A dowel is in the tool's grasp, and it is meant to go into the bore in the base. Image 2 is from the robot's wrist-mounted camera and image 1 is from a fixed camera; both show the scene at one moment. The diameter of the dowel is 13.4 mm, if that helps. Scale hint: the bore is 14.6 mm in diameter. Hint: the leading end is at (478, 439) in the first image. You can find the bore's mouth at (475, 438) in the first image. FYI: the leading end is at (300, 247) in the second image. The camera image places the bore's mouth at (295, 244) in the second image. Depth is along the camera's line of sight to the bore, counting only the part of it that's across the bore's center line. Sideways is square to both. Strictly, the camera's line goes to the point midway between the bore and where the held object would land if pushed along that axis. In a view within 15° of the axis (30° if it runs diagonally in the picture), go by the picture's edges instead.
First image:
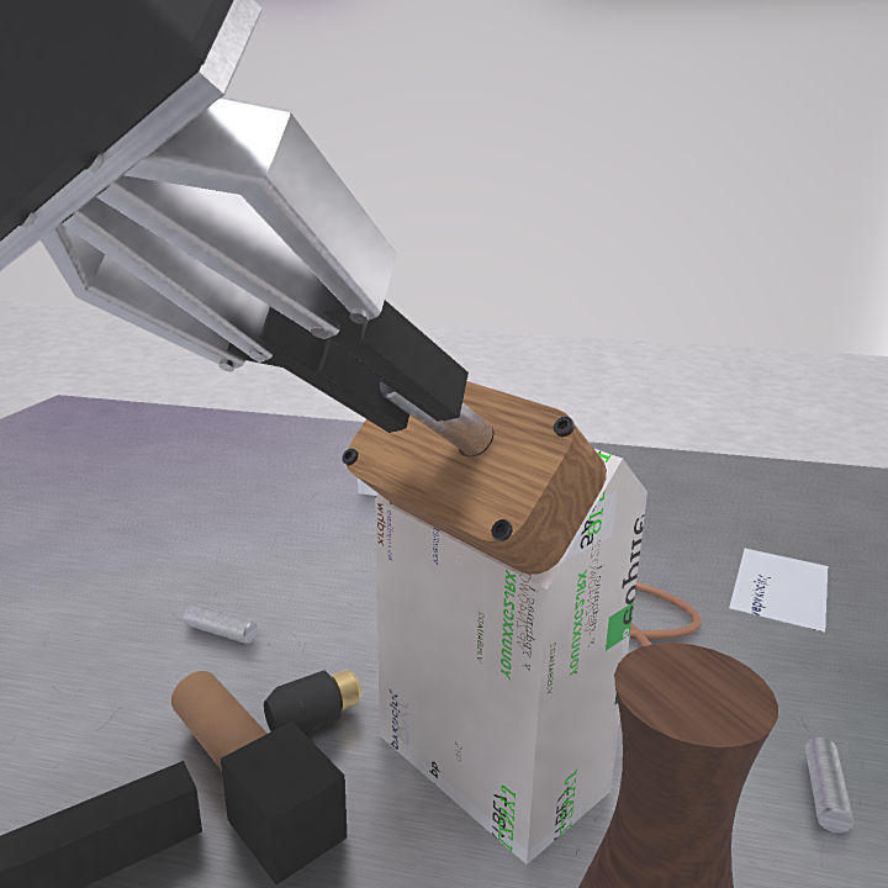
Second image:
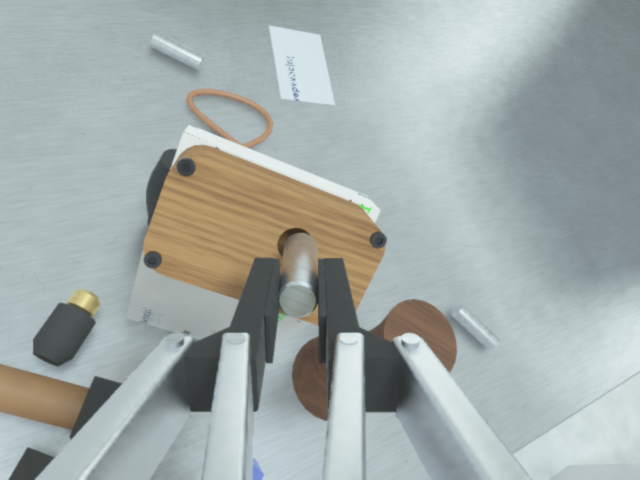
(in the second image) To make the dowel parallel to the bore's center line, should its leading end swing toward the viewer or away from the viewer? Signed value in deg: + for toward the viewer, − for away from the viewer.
-0.3

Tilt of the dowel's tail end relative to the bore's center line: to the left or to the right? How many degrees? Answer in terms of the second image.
Left, 8.0 degrees

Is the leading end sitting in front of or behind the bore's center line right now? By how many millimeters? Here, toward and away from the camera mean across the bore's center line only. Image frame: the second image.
Behind, 1.5 mm

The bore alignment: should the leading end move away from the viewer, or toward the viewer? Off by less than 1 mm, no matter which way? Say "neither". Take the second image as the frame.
Toward
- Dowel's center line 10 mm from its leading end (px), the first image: (460, 426)
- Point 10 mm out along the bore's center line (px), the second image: (297, 253)
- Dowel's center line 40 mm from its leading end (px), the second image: (298, 295)
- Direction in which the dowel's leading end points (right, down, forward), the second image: [0.00, -0.38, 0.93]
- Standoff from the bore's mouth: 1.0 mm
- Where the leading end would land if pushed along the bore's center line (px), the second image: (300, 246)
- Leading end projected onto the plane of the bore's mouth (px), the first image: (480, 440)

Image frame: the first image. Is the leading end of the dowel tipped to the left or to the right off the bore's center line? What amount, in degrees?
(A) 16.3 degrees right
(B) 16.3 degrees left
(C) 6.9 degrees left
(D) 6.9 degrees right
D
